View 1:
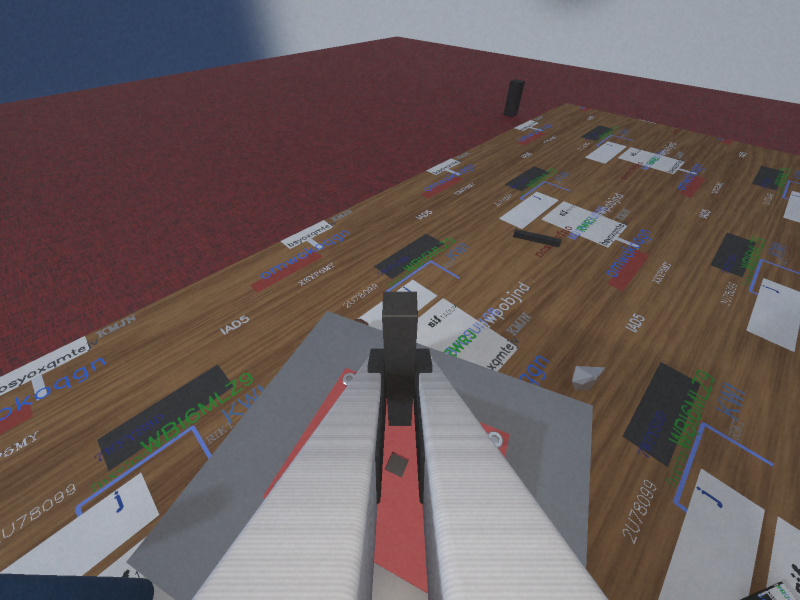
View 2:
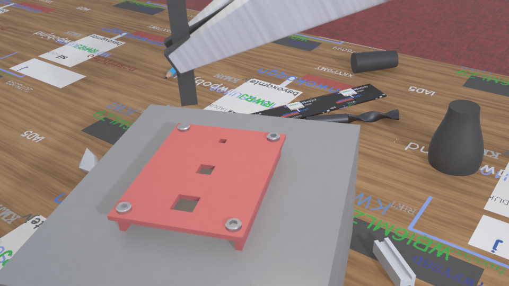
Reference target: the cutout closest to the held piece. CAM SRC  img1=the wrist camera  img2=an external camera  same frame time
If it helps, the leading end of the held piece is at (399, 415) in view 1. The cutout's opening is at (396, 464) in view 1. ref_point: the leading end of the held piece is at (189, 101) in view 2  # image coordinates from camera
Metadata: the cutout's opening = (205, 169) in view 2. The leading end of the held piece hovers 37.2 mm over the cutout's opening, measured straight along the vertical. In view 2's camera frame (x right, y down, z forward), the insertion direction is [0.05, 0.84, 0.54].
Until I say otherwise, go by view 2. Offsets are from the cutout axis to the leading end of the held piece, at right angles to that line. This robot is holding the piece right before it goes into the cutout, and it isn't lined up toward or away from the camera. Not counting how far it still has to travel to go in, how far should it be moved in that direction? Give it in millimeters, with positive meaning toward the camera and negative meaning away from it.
+1.3 mm

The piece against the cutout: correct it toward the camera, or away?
toward the camera

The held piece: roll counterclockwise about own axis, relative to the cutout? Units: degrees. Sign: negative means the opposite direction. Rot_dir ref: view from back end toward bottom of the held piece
24.0

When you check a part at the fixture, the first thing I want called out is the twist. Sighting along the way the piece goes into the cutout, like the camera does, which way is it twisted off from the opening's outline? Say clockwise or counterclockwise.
counterclockwise

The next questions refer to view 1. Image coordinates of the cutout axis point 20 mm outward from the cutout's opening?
(396, 445)

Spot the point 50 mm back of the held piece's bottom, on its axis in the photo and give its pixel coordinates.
(399, 315)

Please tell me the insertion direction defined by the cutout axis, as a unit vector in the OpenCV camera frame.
[0.00, 0.69, 0.72]

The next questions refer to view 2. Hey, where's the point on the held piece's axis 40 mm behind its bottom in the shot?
(178, 15)

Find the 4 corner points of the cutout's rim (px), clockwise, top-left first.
(200, 164), (215, 165), (210, 175), (195, 173)

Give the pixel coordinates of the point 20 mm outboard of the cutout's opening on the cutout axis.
(201, 134)

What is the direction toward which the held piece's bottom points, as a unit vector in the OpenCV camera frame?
[0.05, 0.84, 0.54]

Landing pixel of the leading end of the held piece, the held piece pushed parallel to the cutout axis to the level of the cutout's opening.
(198, 168)

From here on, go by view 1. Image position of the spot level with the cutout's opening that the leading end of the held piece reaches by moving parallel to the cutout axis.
(399, 454)

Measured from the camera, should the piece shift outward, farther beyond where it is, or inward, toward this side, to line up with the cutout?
Inward

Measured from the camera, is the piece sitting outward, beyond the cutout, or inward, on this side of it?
Outward
